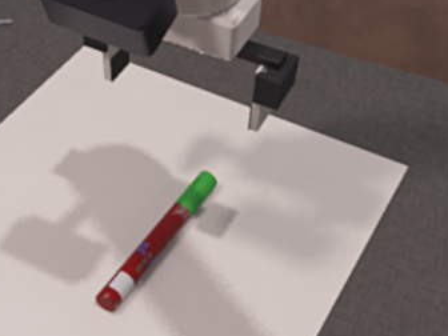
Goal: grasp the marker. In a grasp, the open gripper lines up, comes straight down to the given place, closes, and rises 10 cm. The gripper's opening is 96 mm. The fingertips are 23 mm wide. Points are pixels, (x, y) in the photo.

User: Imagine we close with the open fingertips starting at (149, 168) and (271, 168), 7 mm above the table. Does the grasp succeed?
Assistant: No.
